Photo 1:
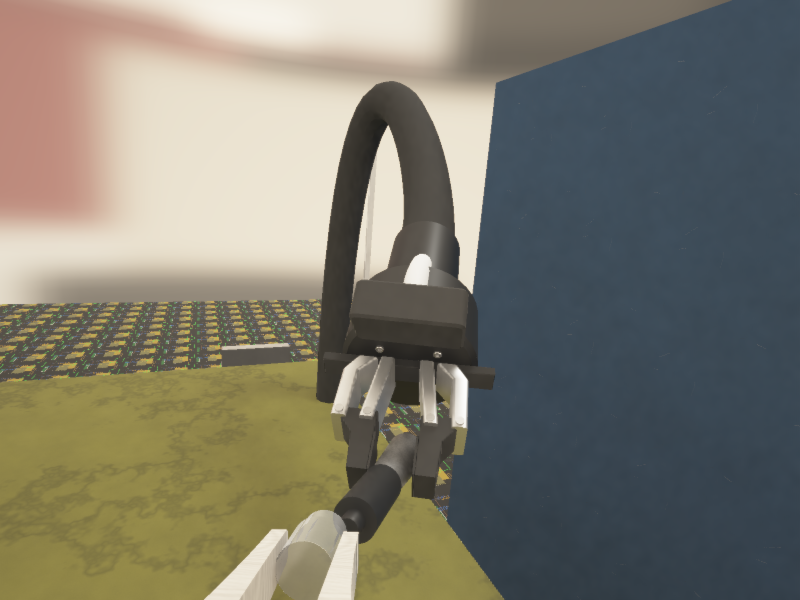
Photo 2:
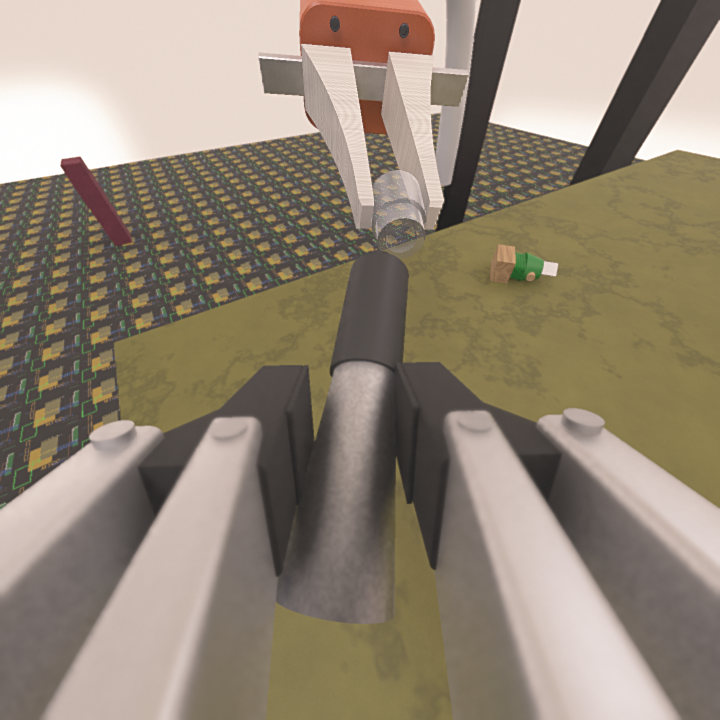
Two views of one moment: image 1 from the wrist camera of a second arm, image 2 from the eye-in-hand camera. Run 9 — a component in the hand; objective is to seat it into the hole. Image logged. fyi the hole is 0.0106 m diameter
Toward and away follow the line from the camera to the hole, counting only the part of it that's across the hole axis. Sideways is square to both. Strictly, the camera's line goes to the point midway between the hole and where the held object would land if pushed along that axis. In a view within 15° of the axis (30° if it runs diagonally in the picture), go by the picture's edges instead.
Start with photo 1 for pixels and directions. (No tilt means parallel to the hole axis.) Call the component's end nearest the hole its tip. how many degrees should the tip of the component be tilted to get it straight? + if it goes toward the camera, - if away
+4.5°

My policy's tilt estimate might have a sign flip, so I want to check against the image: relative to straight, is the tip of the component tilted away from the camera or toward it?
The tip is tilted away from the camera.

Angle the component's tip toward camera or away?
toward

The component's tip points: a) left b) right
a

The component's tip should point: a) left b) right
b

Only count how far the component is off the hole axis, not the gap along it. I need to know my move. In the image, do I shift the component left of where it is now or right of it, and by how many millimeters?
Left of it, 7.2 mm

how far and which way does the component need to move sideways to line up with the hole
7.2 mm left

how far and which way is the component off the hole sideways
7.2 mm right
